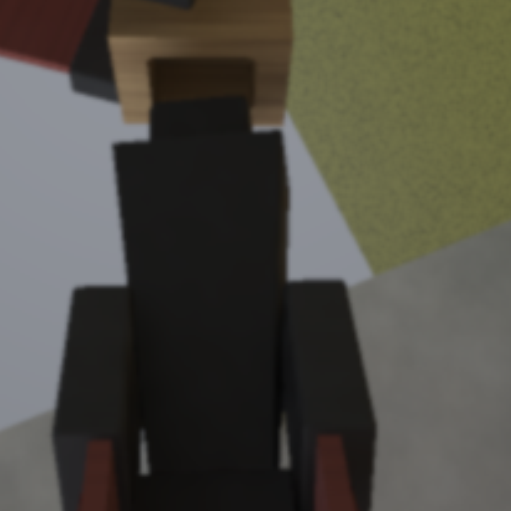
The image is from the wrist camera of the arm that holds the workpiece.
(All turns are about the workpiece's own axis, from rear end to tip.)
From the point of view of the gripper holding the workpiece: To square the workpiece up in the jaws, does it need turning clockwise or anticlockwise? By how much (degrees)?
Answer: Clockwise, 6°
